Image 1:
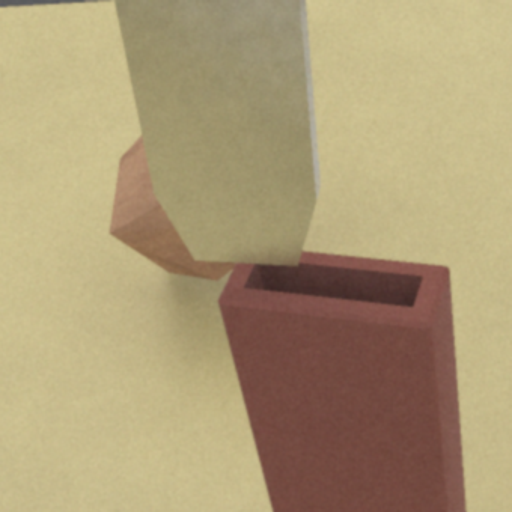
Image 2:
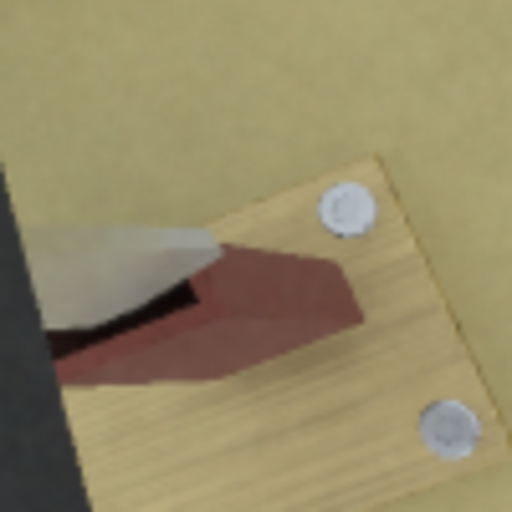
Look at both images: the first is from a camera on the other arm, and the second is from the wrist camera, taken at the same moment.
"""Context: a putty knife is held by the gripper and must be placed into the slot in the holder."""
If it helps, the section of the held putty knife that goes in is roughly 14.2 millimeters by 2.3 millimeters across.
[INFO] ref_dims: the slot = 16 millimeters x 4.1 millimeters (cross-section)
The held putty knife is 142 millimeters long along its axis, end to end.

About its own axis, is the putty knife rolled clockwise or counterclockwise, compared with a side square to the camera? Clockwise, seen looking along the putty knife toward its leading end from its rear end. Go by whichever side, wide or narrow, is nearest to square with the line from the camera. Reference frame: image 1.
Clockwise

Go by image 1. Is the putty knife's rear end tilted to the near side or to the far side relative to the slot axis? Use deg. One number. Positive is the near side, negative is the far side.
1

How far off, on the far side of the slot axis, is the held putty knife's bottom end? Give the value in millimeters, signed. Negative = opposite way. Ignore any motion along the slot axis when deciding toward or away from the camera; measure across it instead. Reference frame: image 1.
2

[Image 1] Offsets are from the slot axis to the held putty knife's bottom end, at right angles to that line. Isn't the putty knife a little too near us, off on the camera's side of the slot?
No

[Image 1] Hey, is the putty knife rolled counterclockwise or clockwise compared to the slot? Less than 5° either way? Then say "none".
Counterclockwise

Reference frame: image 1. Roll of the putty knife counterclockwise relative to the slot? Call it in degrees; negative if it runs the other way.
8
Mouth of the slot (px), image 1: (332, 282)
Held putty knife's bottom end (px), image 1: (247, 258)
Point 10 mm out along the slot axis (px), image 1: (318, 196)
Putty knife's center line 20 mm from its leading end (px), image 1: (220, 69)
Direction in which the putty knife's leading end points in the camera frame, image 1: [0.06, 0.69, 0.72]
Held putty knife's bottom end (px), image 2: (176, 276)
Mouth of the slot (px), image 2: (115, 314)
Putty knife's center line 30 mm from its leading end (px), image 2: (70, 280)
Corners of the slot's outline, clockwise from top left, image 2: (34, 325), (182, 263), (199, 303), (50, 363)
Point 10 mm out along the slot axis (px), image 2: (86, 312)
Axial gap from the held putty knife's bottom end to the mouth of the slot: 3 mm
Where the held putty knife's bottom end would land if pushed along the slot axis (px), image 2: (183, 277)
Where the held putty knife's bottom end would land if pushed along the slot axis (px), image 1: (251, 279)
